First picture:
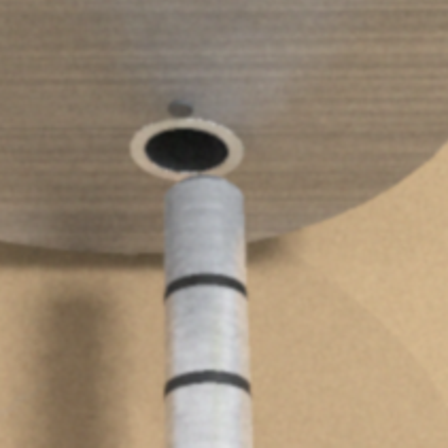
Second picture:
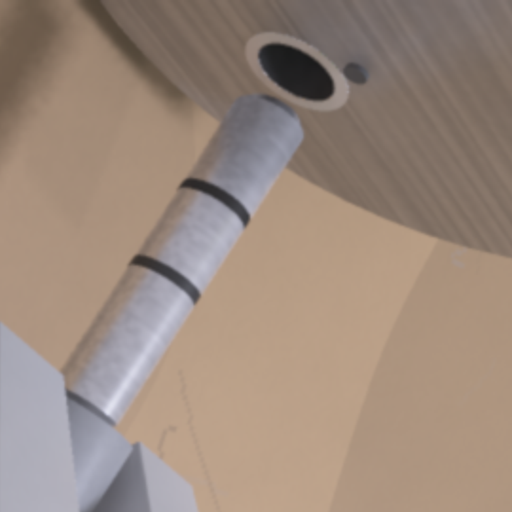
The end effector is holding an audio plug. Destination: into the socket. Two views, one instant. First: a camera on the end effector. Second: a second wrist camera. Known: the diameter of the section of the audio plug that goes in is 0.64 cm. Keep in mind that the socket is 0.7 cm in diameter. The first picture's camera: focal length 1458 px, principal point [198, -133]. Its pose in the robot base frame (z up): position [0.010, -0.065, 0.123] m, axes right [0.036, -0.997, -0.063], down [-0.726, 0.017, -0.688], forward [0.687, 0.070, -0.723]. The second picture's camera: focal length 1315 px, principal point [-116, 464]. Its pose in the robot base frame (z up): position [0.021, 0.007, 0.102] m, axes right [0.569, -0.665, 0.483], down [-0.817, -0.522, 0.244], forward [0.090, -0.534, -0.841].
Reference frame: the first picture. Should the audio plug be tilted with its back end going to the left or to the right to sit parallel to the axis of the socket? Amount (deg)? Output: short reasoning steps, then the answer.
Leading end at [203, 188]
10 mm back along its center line: [205, 304]
If it were straight, that would be at [199, 303]
The difference has a component of 6.7 px to the right
At about 13.08 px/mm, that's 6.7 / 13.08 = 0.5 mm
Its back end leans asin(0.5 / 10) = 3° that way, so its leading end points to the left
Final answer: Left, 3 deg
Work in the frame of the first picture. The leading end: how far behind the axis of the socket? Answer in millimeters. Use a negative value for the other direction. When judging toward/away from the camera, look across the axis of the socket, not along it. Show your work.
The first picture: leading end at [203, 188], socket at [186, 150]
The second picture: leading end at [274, 110], socket at [296, 72]
Let g be the gap along the axis, d the offset away from the first picture's camera, and s the offset to the right in the first picture
s ≈ 1.5 mm
In the first picture it looks 2.9 mm out along the axis: 0.84 g + 0.54 d = 2.9
In the second picture it looks 0.3 mm across the axis (right is positive): -0.68 d + 0.74 s = 0.3
Solving: g = 2.7 mm, d = 1.2 mm
Final answer: 1.2
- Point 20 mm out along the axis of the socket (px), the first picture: [175, 387]
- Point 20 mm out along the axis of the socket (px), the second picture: [160, 271]
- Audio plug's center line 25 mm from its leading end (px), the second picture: [110, 364]
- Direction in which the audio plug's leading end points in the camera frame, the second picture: [0.55, -0.84, 0.04]
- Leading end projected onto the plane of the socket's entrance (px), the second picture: [292, 83]
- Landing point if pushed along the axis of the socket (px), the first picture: [204, 159]
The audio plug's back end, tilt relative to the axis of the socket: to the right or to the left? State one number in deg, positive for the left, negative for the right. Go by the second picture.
-1
